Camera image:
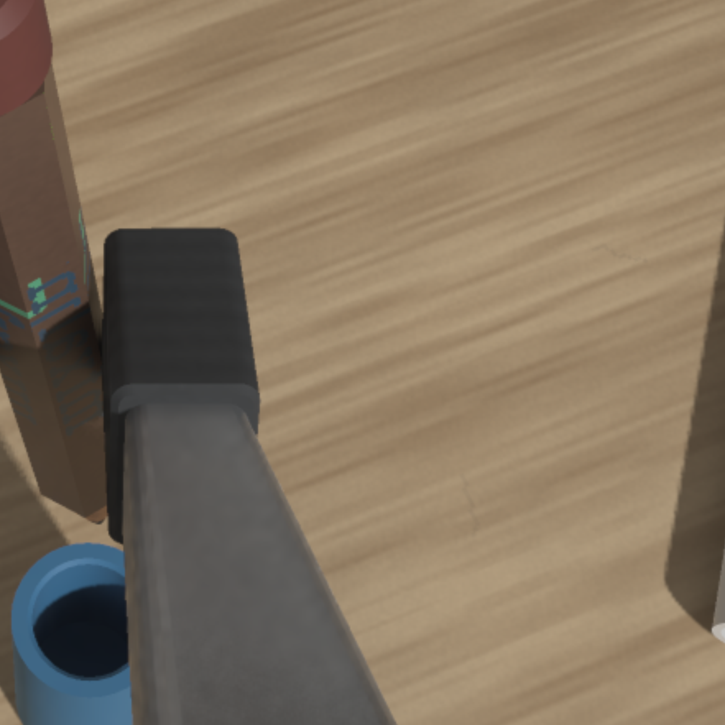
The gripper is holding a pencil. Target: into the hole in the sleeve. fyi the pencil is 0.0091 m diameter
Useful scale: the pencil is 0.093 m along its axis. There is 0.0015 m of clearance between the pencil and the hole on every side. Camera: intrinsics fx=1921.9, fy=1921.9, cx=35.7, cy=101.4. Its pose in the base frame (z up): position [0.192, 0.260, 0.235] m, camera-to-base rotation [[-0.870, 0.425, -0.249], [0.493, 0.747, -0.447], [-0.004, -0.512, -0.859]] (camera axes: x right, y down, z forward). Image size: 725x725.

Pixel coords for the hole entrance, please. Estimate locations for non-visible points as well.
[88, 618]

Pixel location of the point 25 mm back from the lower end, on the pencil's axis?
[73, 424]

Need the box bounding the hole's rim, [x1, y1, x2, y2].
[32, 563, 145, 675]

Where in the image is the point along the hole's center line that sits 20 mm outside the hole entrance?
[92, 560]

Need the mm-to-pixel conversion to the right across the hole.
9.4

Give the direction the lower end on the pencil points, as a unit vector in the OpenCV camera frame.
[0.11, 0.51, 0.85]

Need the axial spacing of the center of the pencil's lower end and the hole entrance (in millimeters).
25

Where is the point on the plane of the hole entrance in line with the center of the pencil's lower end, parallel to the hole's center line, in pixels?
[93, 594]

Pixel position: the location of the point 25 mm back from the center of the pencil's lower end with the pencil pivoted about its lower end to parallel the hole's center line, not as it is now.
[105, 424]

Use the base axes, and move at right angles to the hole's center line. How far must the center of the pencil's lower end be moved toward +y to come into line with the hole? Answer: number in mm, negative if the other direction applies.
2

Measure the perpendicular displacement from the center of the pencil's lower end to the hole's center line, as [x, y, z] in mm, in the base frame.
[1.7, 1.9, 0.0]

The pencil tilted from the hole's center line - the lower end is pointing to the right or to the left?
Right

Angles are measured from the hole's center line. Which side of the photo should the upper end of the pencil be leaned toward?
The right.

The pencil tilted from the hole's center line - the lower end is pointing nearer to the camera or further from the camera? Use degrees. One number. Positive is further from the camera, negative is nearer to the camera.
1

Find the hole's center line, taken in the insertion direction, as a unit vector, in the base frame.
[0.00, 0.00, -1.00]

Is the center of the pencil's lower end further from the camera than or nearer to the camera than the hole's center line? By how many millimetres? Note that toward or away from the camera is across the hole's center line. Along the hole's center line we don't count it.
3 mm further
